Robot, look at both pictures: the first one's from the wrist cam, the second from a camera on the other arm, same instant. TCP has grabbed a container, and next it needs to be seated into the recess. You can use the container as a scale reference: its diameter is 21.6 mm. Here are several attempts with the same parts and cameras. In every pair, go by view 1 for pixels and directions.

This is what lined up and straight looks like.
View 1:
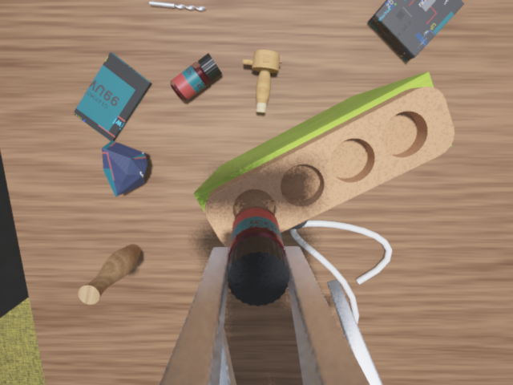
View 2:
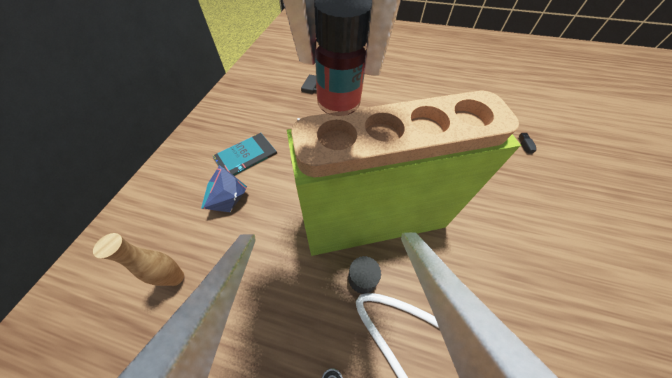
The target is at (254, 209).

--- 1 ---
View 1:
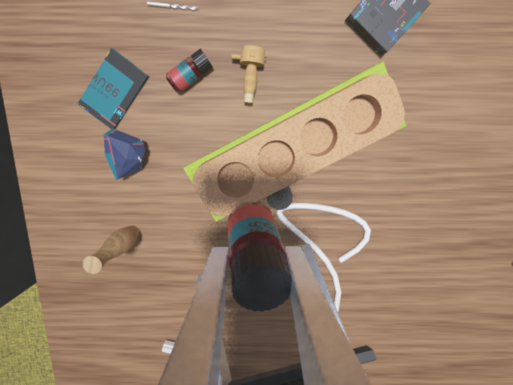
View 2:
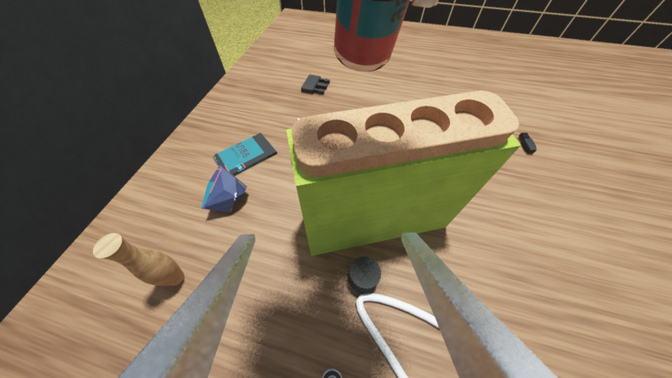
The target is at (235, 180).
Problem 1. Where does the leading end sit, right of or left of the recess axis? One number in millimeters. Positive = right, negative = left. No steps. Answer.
9.3
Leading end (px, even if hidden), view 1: (250, 219)
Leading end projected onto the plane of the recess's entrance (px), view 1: (250, 188)

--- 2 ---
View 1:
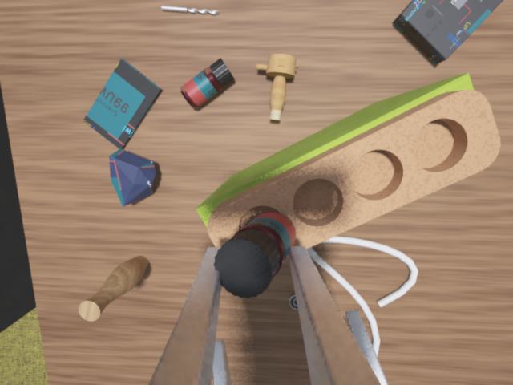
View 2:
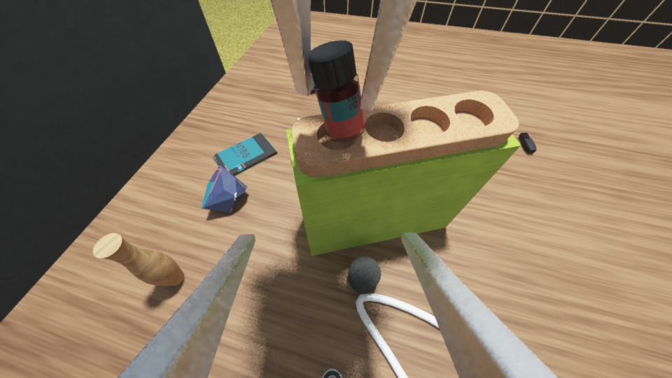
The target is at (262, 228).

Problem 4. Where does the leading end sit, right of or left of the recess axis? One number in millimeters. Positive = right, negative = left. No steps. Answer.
5.5
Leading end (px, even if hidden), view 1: (274, 232)
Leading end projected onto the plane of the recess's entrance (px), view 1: (274, 229)
